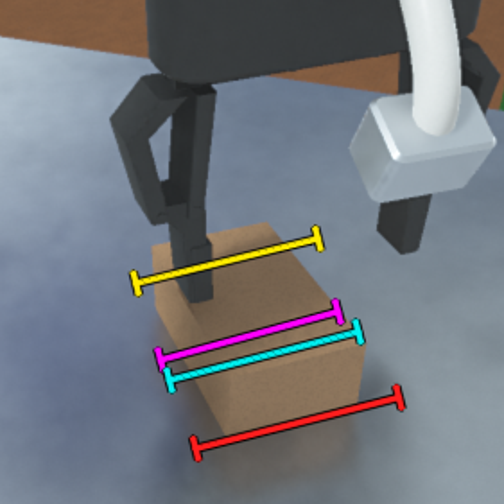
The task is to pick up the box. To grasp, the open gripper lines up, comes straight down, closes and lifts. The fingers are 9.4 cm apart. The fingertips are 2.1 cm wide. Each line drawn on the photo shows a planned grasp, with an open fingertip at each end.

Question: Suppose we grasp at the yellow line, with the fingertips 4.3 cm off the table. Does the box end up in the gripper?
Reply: No.
